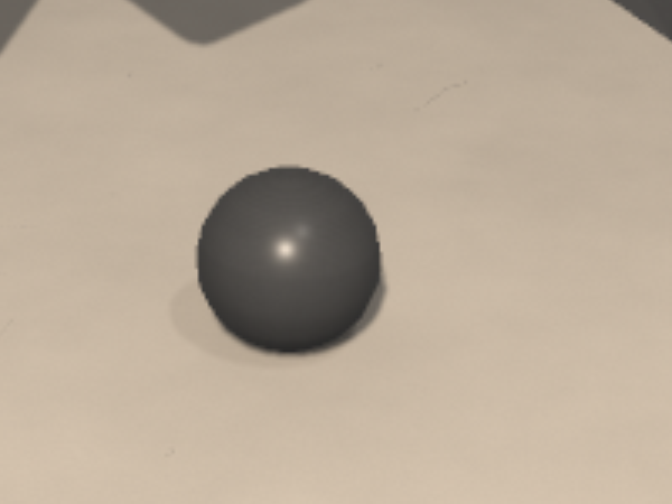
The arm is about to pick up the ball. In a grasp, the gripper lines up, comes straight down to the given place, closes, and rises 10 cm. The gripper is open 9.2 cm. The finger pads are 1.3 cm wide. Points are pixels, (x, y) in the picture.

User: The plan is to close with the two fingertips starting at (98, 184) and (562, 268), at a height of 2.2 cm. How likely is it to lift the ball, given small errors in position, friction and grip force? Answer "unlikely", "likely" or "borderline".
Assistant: borderline
